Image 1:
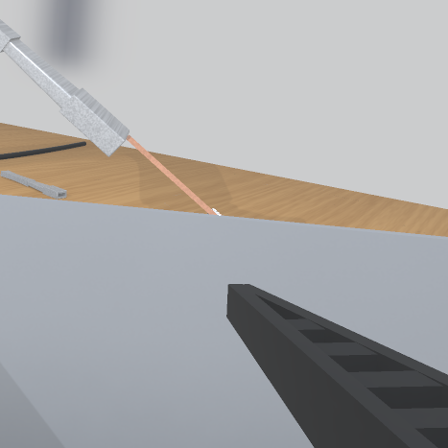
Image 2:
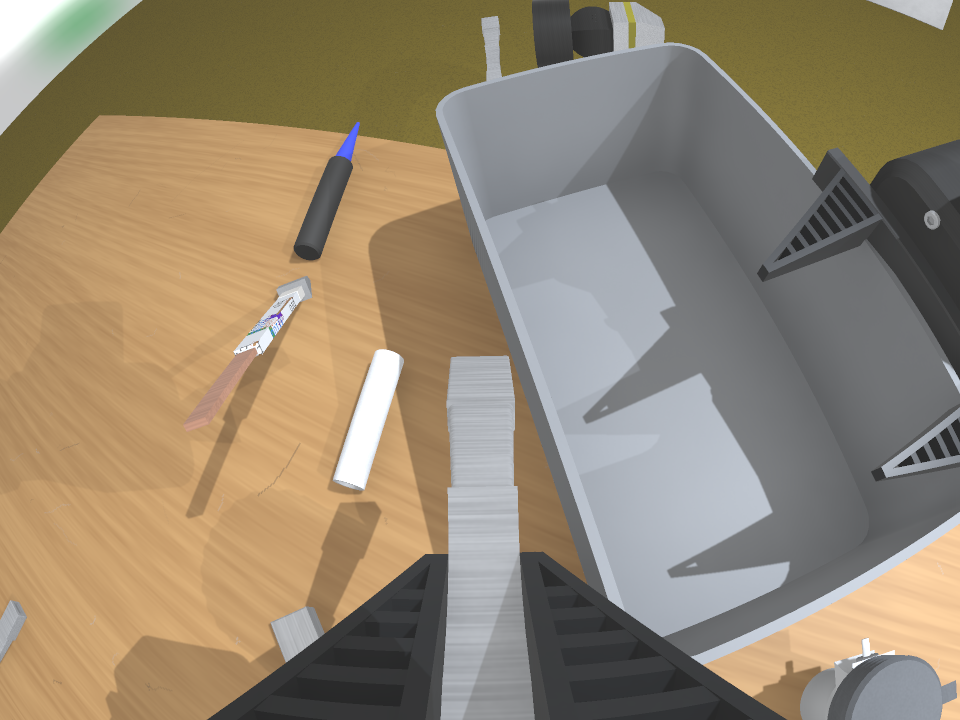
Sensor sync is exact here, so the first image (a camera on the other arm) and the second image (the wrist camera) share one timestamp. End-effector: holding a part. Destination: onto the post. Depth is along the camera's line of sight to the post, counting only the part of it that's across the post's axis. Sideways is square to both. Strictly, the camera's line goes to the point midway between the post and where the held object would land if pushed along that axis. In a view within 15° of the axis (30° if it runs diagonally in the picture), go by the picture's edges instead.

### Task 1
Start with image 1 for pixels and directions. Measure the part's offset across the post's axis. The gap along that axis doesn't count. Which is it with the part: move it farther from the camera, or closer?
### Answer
Move it farther from the camera, 74.8 mm.
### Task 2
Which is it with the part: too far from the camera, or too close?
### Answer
Too close to the camera, 74.8 mm.
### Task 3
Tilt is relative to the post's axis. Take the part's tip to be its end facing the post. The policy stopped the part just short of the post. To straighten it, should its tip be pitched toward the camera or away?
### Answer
Its tip should be pitched away from the camera.
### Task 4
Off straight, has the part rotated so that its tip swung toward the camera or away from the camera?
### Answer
Toward the camera
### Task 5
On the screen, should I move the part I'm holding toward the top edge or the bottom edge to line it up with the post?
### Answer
top
